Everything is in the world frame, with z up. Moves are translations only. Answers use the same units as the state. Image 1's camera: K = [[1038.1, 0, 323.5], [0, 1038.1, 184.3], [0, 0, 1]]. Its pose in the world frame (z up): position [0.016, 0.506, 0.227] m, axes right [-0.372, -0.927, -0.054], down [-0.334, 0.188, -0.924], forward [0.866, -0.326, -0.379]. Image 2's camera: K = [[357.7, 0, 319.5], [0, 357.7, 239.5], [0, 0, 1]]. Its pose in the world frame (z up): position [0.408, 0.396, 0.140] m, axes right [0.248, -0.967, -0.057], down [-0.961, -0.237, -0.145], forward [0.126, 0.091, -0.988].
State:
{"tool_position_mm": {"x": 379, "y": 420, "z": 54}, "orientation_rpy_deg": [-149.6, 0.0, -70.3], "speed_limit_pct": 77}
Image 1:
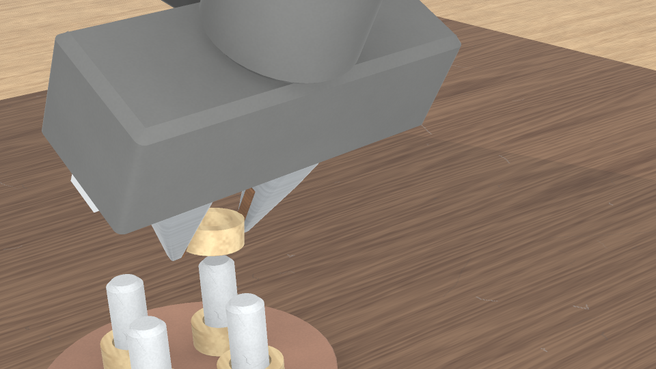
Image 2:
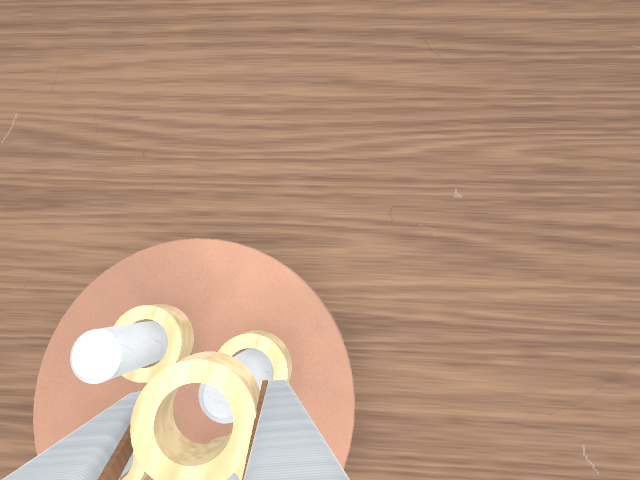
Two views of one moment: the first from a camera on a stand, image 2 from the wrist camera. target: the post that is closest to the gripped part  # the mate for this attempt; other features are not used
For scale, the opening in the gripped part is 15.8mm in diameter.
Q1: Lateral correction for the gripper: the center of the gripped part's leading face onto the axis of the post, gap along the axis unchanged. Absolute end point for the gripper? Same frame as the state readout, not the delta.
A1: {"x": 380, "y": 419, "z": 54}
